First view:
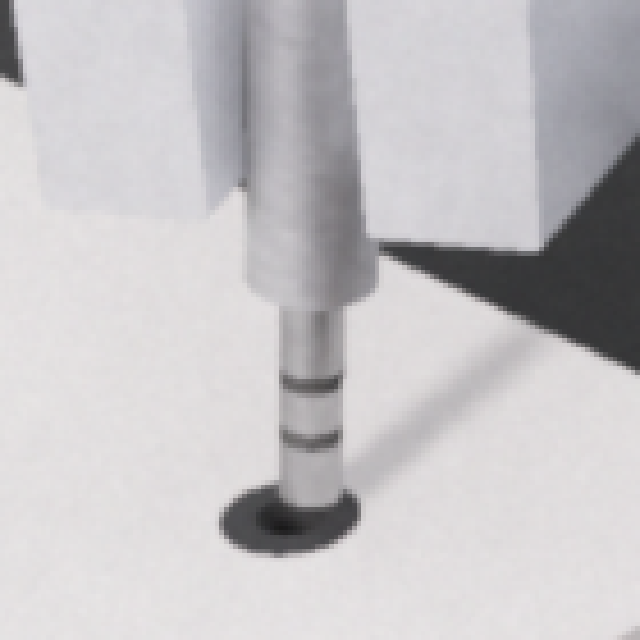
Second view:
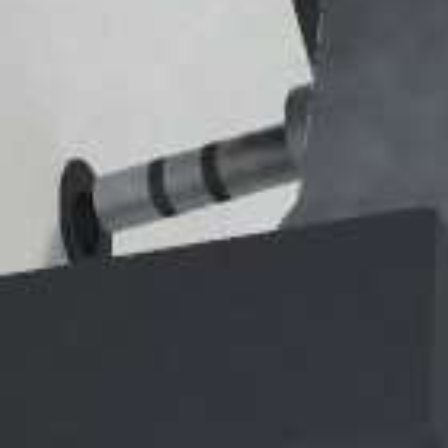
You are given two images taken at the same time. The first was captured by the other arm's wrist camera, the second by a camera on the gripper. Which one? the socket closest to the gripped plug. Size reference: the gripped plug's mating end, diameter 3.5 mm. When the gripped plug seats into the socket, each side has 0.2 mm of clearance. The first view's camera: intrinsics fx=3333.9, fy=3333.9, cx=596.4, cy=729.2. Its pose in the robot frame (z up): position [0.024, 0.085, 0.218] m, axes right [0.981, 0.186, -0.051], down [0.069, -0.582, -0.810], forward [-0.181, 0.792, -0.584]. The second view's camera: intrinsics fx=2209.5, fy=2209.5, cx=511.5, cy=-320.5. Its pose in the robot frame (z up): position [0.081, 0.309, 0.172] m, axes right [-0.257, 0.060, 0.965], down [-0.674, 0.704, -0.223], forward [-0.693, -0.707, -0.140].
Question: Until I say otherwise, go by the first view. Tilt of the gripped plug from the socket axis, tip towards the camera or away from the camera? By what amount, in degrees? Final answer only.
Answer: away, 3°
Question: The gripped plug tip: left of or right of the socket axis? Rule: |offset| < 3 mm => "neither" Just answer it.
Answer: neither
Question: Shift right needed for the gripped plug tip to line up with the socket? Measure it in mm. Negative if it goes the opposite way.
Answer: -1
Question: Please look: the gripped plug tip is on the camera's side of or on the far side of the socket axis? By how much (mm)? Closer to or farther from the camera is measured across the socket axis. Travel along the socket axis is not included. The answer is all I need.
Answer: camera's side, 1 mm
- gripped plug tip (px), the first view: (310, 498)
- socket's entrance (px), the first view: (290, 517)
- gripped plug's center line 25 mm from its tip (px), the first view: (313, 86)
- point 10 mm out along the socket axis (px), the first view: (270, 360)
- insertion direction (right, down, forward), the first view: [0.05, 0.81, 0.58]
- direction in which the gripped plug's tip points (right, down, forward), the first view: [-0.06, 0.79, 0.61]
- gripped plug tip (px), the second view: (99, 206)
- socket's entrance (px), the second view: (85, 224)
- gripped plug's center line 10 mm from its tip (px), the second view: (249, 163)
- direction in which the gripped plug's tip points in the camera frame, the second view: [-0.93, 0.31, 0.21]
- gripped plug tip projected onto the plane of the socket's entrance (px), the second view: (76, 211)
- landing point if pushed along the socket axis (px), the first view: (312, 520)
